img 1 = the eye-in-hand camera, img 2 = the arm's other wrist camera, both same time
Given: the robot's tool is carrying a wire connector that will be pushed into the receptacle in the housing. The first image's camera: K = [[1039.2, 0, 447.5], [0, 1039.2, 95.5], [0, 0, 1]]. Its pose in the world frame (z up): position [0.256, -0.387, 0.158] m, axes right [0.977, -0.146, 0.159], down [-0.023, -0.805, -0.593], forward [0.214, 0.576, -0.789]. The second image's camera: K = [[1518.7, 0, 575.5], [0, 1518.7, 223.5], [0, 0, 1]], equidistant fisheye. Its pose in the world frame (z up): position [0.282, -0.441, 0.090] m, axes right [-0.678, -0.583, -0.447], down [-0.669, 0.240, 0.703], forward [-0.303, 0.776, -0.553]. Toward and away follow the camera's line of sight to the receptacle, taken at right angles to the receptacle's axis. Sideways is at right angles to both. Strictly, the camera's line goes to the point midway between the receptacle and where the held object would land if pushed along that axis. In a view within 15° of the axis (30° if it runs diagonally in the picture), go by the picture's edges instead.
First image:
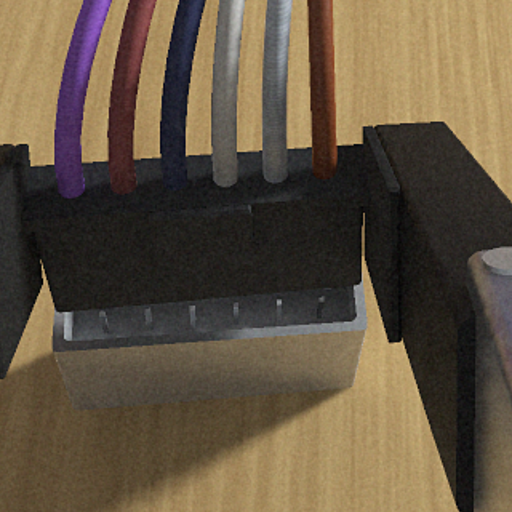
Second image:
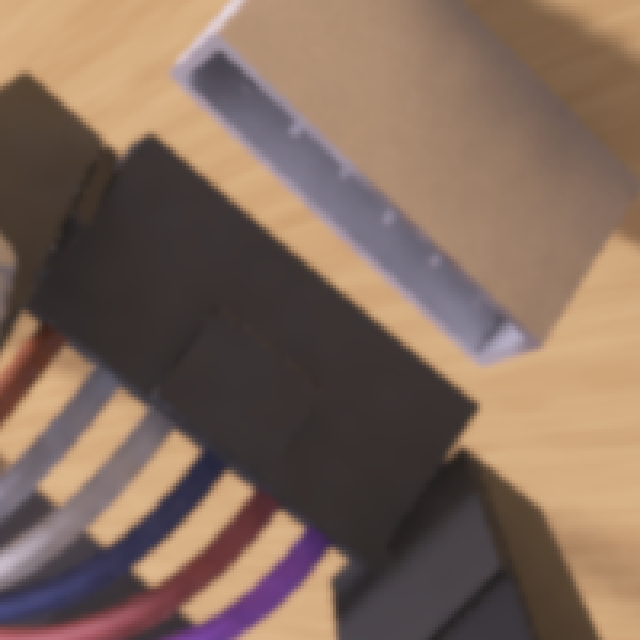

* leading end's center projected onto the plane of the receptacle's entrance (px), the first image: (213,301)
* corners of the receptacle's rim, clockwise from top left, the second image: (182,79), (219,47), (527,340), (478,356)
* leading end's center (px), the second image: (307,275)
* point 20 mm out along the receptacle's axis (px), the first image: (210,231)
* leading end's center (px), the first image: (212,274)
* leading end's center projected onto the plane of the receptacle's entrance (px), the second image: (355,211)

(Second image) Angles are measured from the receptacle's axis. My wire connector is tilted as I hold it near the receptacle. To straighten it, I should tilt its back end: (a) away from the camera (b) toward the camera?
b

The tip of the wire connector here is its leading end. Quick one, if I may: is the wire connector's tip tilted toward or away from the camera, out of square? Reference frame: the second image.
Toward
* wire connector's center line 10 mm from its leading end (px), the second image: (242,364)
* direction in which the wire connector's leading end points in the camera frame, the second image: [0.53, -0.77, 0.35]
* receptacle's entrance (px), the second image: (355,210)
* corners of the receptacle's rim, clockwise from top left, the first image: (67,282), (351,265), (357,321), (63,341)
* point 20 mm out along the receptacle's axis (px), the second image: (234,373)
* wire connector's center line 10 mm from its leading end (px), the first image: (206,223)
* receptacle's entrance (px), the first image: (214,301)

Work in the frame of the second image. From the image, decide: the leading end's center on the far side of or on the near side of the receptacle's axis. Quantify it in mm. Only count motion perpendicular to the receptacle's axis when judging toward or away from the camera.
0 mm

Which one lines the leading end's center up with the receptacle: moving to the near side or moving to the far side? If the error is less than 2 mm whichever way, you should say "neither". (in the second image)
neither

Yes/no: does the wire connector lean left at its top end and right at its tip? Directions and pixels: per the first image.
yes

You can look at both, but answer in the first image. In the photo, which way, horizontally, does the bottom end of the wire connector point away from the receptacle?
Right

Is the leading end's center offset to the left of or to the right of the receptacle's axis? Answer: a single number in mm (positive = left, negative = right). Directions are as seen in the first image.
0
